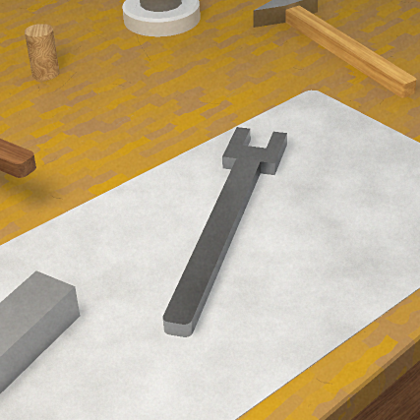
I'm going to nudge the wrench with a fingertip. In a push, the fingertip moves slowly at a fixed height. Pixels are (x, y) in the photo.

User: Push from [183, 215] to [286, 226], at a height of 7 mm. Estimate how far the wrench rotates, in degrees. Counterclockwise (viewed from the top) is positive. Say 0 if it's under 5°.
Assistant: 31
